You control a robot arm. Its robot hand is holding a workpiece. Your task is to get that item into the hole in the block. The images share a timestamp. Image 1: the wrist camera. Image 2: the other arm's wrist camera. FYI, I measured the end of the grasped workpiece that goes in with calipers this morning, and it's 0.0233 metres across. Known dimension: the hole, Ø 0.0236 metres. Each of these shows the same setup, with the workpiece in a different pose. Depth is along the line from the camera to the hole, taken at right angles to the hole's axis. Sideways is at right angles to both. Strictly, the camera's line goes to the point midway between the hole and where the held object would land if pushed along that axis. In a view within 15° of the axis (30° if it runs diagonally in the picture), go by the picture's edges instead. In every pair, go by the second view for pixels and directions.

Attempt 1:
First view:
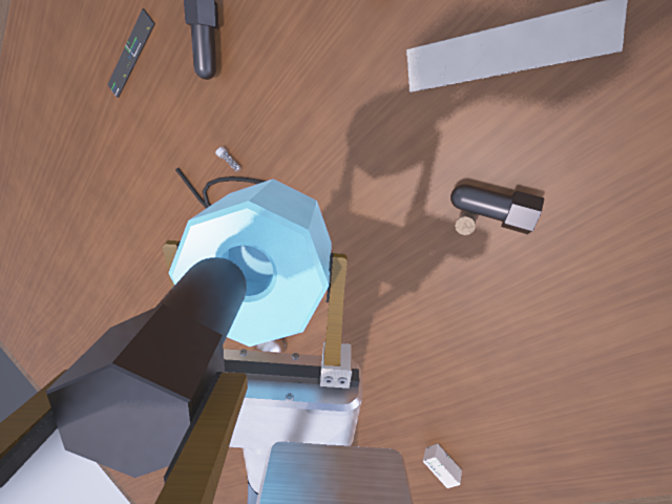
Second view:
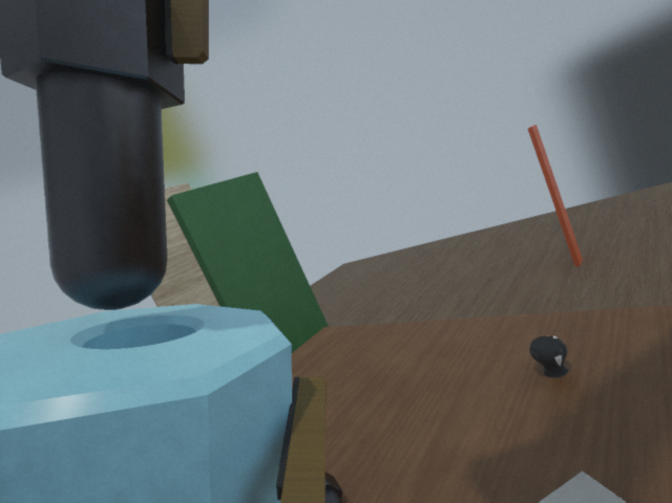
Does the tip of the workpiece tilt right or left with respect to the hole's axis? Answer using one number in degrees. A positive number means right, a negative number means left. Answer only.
0.8
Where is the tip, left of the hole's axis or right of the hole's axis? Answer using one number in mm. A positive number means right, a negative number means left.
-5.3
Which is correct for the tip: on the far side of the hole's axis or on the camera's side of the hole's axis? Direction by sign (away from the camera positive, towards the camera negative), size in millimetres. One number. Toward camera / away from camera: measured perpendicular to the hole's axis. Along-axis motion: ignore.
4.7

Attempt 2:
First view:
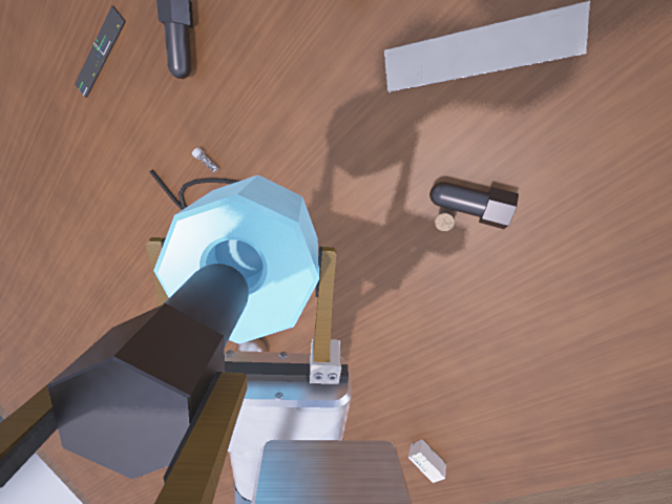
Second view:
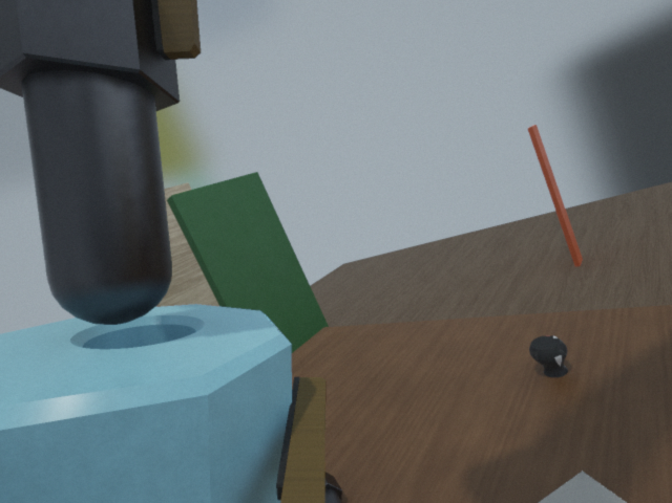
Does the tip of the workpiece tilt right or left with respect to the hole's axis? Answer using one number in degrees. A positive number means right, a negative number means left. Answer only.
3.7
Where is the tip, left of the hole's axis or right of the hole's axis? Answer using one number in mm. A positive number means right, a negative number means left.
-4.3
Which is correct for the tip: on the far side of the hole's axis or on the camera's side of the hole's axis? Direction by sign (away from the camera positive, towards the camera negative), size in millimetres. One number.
-2.9

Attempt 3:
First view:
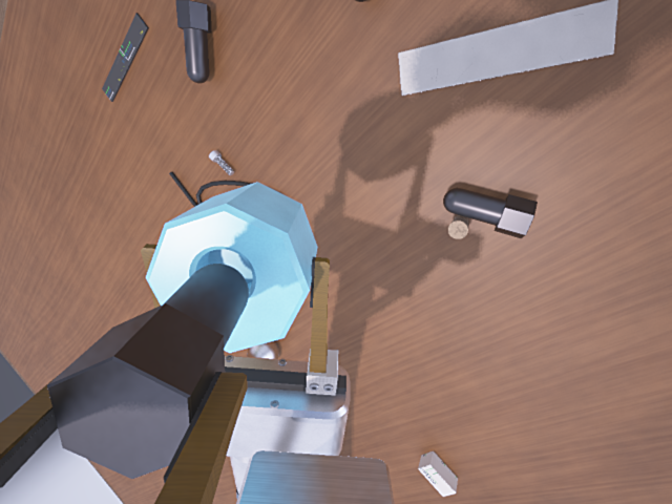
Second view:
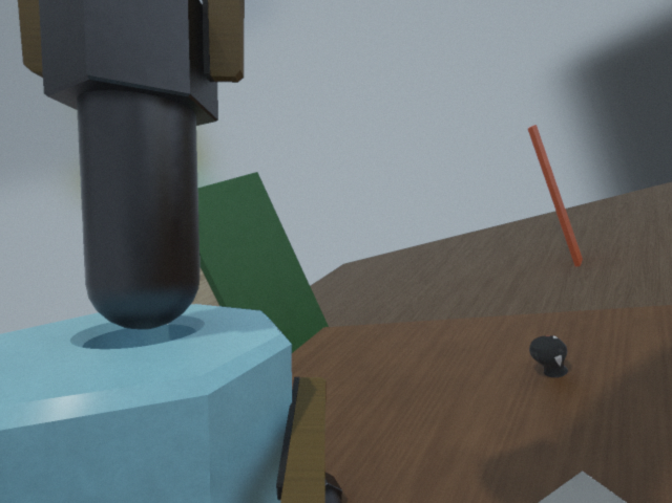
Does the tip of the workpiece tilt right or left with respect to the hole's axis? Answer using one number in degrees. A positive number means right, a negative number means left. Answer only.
0.0
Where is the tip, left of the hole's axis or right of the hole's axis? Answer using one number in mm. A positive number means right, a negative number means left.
1.1
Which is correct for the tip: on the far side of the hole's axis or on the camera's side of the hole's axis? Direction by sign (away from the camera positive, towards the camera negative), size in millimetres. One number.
-1.9

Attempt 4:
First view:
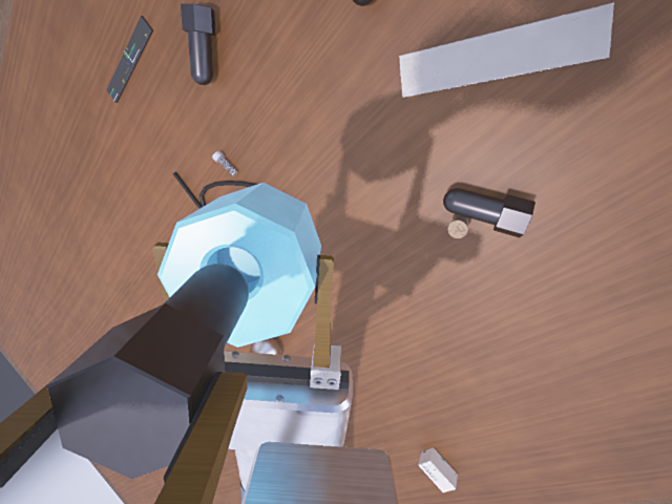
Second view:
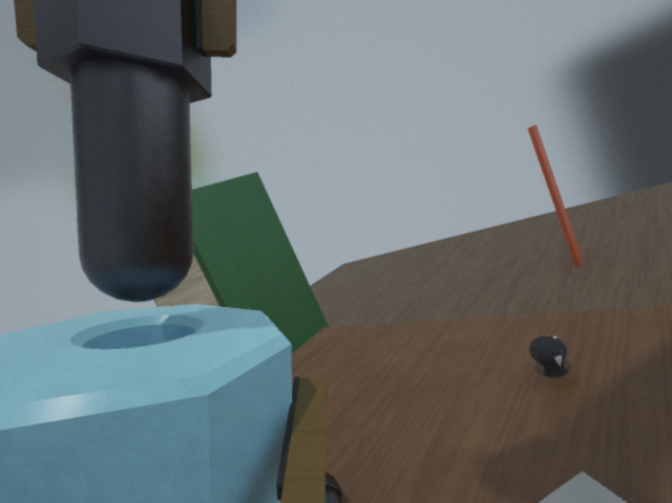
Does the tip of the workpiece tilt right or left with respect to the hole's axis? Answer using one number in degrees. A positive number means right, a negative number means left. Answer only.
0.0
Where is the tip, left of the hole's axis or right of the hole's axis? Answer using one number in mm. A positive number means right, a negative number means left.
0.0
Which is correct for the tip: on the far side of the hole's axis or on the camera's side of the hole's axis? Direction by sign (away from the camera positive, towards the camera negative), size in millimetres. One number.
0.0

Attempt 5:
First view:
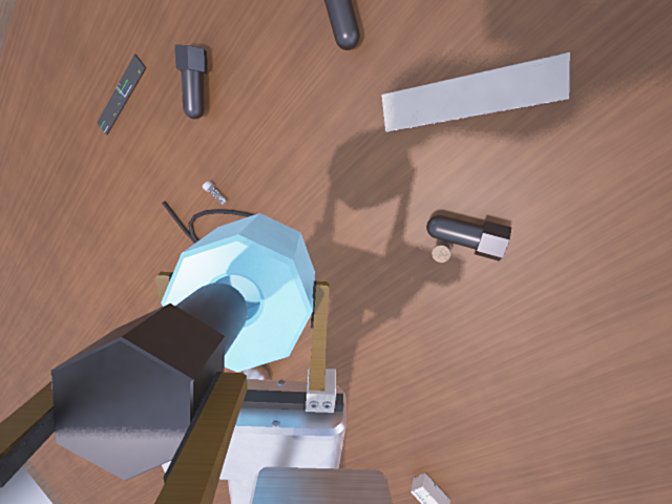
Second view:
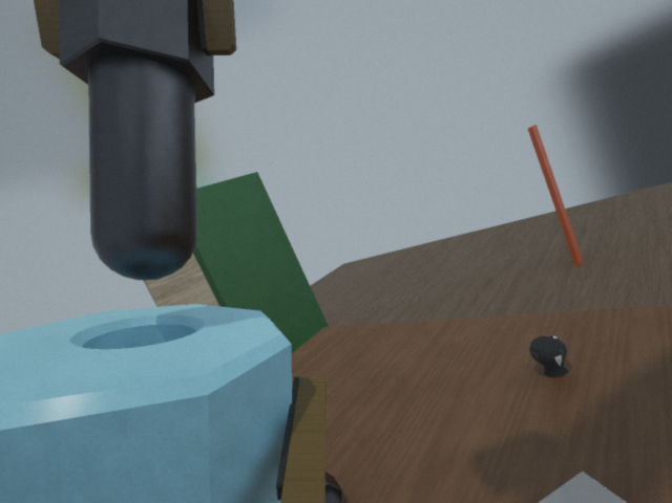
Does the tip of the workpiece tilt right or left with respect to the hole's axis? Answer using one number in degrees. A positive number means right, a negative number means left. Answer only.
-0.8
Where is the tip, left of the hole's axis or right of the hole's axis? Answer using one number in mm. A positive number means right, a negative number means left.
1.5
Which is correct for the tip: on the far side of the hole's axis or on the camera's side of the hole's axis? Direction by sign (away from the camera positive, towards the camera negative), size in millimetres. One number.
3.9

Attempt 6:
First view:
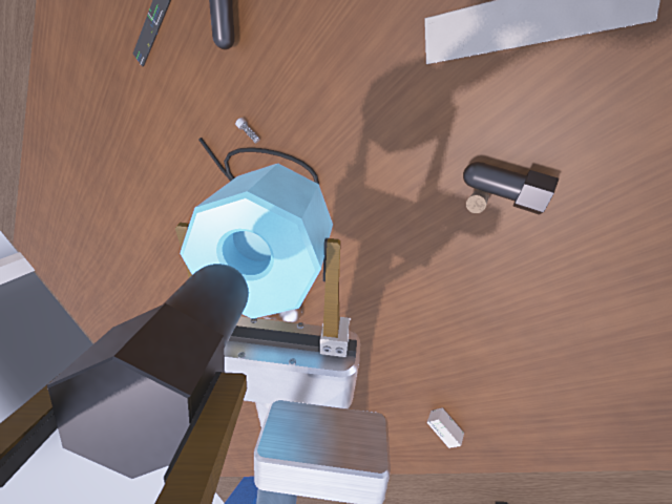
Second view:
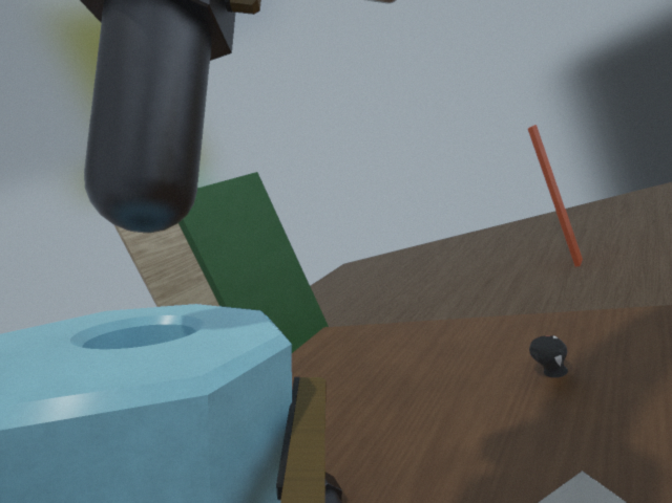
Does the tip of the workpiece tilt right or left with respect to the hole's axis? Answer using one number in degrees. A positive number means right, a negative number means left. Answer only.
-7.1
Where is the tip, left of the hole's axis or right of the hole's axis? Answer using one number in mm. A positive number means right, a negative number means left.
0.0
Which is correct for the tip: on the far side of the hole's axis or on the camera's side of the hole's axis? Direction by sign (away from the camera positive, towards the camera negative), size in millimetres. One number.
0.0
